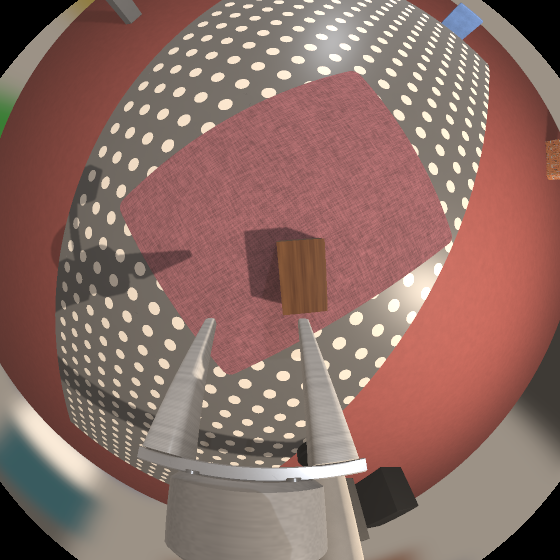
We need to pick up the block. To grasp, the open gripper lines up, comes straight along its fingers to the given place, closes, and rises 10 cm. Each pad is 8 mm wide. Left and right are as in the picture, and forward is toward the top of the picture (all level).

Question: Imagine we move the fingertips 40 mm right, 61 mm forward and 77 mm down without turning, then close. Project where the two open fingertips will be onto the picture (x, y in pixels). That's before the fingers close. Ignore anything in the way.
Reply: (280, 222) and (334, 223)

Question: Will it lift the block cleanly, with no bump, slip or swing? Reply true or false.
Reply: false

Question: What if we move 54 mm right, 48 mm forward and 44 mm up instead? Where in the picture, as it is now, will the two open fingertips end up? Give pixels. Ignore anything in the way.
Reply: (327, 242) and (438, 248)

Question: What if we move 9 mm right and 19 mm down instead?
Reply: (235, 310) and (308, 310)

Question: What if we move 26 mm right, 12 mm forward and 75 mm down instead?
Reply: (265, 277) and (318, 276)

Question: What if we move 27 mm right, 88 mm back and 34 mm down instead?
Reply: (266, 394) and (320, 392)
